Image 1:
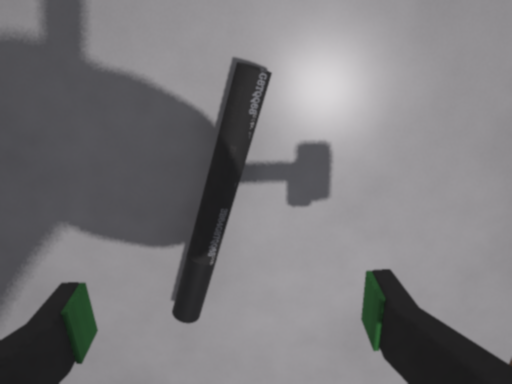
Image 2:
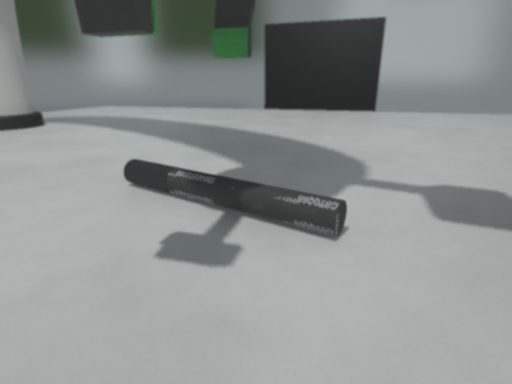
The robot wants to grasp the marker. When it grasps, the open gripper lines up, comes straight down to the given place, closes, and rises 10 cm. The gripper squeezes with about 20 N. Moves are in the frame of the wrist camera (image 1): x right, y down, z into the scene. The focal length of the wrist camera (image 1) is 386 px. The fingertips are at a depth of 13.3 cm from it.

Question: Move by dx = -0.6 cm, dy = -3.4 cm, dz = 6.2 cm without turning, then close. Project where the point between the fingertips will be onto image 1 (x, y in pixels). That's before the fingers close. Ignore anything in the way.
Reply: [225, 198]

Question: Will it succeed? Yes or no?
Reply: Yes

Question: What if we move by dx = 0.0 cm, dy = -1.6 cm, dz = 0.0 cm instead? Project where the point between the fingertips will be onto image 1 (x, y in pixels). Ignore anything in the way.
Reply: [228, 253]

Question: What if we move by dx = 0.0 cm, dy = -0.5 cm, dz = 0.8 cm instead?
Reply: [228, 281]
